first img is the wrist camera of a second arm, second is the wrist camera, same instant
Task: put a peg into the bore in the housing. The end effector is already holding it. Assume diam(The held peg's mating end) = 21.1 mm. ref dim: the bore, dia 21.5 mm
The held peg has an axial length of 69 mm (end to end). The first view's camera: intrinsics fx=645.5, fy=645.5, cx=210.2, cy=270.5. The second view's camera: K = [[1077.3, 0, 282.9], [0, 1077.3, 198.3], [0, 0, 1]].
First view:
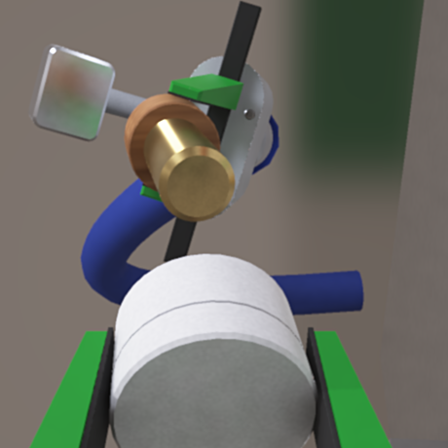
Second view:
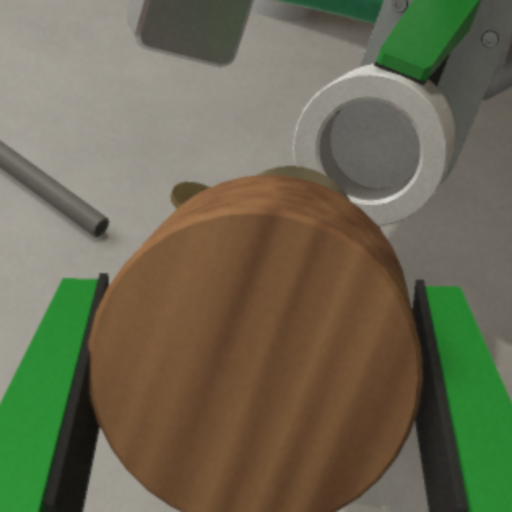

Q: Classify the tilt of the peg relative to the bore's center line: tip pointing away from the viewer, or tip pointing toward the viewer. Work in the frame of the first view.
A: toward
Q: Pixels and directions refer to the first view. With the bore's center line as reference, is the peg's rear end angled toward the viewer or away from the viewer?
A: away
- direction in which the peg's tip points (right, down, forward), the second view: [0.06, -0.16, 0.99]
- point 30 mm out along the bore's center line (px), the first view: (194,252)
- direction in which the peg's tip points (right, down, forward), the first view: [0.18, 0.38, -0.91]
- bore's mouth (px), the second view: (368,151)
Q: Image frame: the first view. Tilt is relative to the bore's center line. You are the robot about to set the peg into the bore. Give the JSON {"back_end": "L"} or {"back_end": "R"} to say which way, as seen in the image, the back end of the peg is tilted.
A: {"back_end": "L"}
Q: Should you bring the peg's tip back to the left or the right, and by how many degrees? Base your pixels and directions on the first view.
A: The left, 6.9°
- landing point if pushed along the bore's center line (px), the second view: (355,161)
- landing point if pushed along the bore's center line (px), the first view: (220,320)
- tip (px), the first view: (198,186)
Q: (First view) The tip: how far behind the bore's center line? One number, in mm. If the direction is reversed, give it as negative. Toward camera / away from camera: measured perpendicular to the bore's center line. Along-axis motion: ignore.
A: -1.6
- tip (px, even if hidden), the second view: (291,231)
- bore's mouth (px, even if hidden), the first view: (204,329)
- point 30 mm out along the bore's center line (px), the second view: (345,178)
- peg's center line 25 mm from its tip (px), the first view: (184,165)
